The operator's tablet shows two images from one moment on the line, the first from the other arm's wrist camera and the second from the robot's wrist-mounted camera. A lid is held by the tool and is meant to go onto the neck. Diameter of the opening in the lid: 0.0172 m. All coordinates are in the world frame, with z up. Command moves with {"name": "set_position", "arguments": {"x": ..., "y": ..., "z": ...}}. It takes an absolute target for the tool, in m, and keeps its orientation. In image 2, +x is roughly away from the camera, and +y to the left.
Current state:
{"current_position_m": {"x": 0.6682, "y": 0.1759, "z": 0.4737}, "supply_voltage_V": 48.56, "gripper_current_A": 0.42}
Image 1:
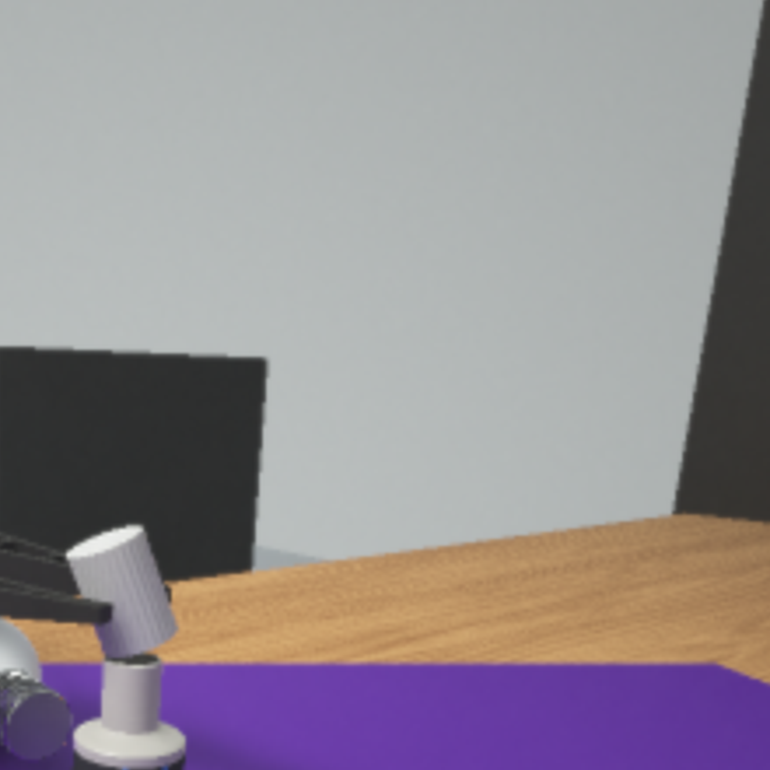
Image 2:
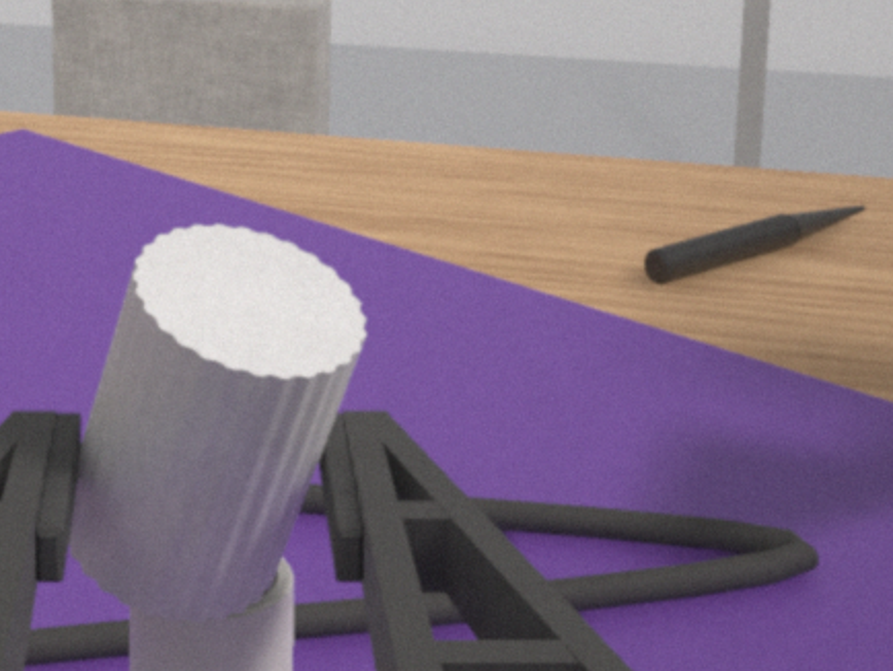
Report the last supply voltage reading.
48.56 V

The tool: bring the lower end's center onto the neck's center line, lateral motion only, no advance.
{"name": "set_position", "arguments": {"x": 0.6681, "y": 0.1719, "z": 0.4737}}
